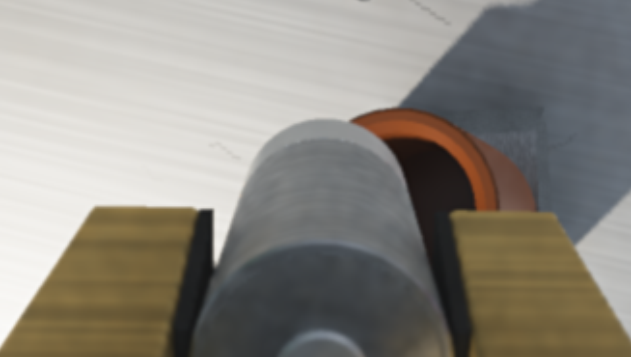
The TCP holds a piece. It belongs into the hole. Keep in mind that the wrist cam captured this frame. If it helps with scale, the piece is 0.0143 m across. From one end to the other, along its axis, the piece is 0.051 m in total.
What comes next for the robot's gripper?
Swing the piece's back end 13 deg left and 13 deg toward the top of the picture, pivoting on its leading end. Then guide it straight in.
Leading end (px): [324, 198]
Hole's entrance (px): [395, 210]
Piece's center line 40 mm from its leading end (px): [322, 321]
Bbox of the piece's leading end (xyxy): [243, 118, 406, 278]
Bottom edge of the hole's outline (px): [395, 291]
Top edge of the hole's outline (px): [395, 131]
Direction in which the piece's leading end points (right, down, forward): [-0.03, -0.12, 0.99]
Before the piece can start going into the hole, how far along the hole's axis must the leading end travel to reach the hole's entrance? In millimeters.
Unclear when looking along the axis: roughly 22 to 39 mm. A side view would settle it.
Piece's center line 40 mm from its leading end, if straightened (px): [172, 174]
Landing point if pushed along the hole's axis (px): [391, 209]
